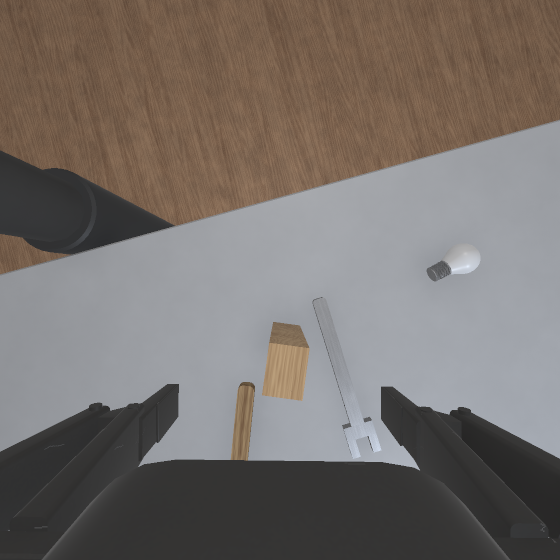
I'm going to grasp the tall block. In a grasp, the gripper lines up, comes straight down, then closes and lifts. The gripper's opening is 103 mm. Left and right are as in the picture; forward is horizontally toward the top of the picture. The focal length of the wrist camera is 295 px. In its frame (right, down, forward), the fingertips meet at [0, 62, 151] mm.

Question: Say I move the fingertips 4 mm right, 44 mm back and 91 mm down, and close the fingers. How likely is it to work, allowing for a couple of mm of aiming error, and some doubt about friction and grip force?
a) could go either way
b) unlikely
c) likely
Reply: b

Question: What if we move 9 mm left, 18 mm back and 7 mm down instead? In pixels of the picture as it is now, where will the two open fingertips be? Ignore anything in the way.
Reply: [167, 429] and [360, 431]

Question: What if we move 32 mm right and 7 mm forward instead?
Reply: [240, 387] and [443, 389]

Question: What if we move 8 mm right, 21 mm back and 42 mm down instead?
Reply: [212, 406] and [370, 408]

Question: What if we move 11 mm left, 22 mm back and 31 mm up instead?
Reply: [125, 486] and [380, 489]
